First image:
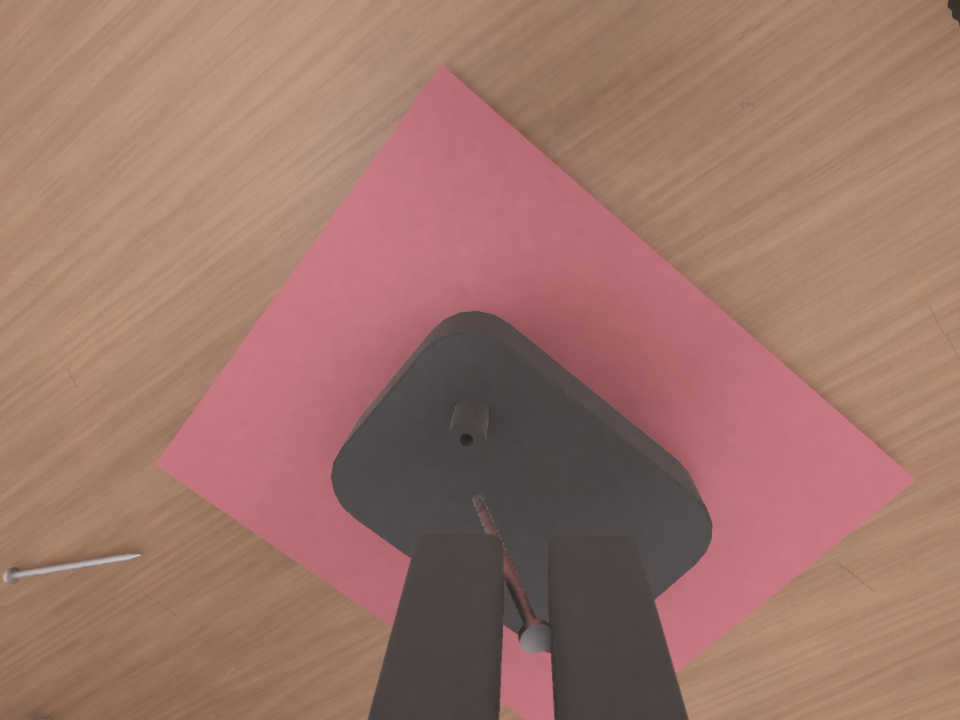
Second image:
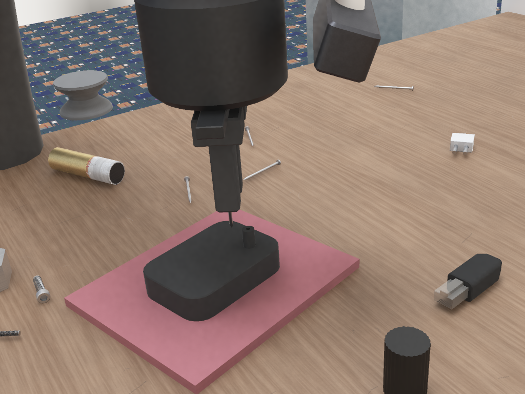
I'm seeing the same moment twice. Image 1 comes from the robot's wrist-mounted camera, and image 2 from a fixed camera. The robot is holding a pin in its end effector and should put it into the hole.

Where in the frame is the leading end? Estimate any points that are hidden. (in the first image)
[474, 490]

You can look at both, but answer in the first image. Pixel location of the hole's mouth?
[466, 440]

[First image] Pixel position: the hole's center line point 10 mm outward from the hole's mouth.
[461, 467]

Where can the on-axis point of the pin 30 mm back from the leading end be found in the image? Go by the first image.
[518, 595]

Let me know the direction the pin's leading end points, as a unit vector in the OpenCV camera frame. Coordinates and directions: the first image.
[-0.21, -0.29, 0.93]

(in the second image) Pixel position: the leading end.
[231, 227]

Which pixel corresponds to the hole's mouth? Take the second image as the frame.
[248, 228]

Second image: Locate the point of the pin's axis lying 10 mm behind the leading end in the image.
[230, 215]

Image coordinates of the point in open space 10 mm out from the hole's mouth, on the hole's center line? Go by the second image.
[246, 213]

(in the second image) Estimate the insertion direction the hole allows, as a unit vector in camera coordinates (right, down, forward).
[0.06, 0.87, 0.49]

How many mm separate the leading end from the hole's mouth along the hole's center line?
1.8 mm

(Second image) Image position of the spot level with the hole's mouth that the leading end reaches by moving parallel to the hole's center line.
[232, 230]

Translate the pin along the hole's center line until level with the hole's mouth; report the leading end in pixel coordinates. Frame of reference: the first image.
[474, 485]

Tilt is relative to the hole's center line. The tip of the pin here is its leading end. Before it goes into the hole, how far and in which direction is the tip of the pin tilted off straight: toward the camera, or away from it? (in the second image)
16° away from the camera

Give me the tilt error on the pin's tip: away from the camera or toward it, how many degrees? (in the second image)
Away from the camera, 16°

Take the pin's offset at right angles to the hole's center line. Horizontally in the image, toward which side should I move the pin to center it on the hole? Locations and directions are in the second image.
The right.
